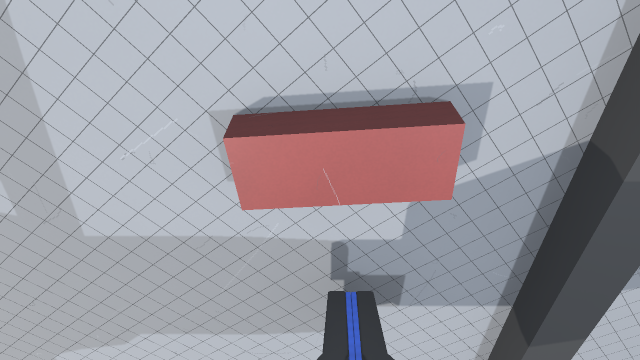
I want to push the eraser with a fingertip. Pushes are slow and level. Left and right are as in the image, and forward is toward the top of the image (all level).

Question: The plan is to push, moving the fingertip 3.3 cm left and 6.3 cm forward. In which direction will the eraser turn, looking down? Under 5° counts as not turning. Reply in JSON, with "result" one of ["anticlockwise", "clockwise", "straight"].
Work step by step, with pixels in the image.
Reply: The push goes from (349, 310) to (243, 177).
In the image, it goes mostly up.
The center of mass is at (342, 157). Projected to the push's height, it's at (343, 162).
The push's line passes left of the center of mass.
Pushing up, left of the center of mass, turns it clockwise.
Answer: {"result": "clockwise"}

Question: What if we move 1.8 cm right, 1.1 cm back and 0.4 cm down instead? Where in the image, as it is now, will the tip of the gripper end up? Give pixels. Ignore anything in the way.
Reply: (392, 317)

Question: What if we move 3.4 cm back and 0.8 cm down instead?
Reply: (344, 339)

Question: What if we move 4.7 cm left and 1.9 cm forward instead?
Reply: (219, 277)
